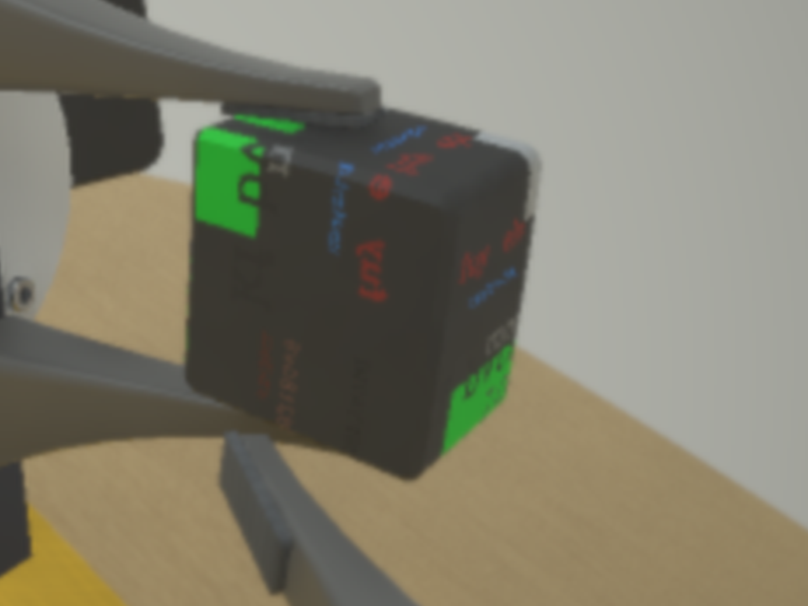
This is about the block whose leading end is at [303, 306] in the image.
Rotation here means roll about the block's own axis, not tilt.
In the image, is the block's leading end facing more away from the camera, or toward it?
toward

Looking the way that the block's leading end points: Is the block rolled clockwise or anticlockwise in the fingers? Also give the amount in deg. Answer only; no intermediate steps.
7.3° anticlockwise

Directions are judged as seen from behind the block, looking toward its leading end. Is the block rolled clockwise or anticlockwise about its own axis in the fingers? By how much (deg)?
7.3° anticlockwise
